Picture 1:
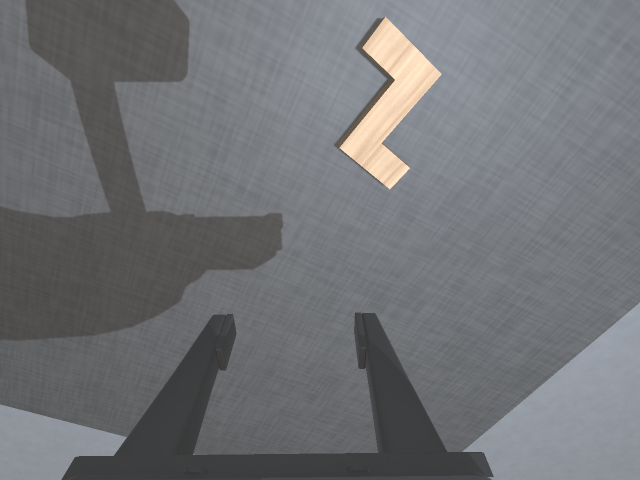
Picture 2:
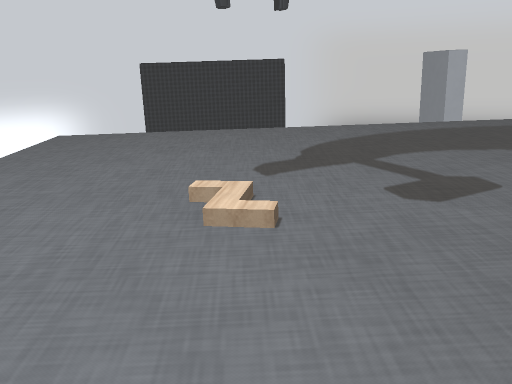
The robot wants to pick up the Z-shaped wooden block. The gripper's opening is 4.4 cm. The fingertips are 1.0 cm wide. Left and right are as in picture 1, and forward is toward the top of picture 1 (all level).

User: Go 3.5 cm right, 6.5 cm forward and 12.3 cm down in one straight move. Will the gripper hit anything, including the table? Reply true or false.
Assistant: false
